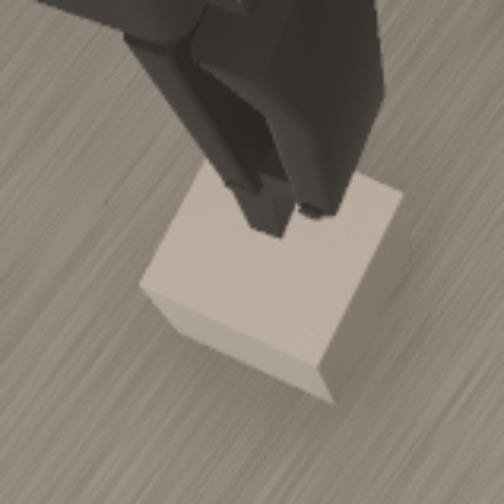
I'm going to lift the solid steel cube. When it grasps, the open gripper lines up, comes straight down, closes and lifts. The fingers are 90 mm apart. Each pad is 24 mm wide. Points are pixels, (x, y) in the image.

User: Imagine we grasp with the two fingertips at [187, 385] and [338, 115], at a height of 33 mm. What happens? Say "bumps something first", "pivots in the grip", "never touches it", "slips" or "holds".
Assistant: holds
